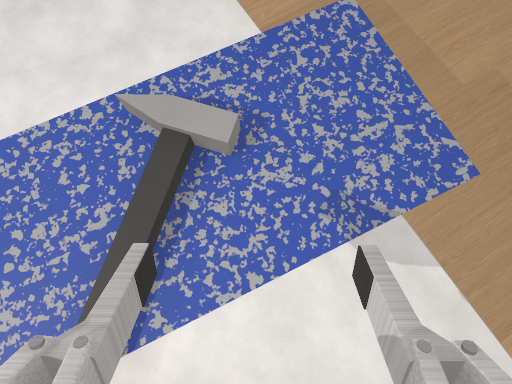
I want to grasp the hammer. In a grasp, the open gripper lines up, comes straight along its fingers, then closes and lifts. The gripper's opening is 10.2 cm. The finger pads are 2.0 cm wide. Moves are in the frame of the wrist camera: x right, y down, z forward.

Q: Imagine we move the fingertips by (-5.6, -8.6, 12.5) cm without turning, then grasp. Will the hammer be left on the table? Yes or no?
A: Yes
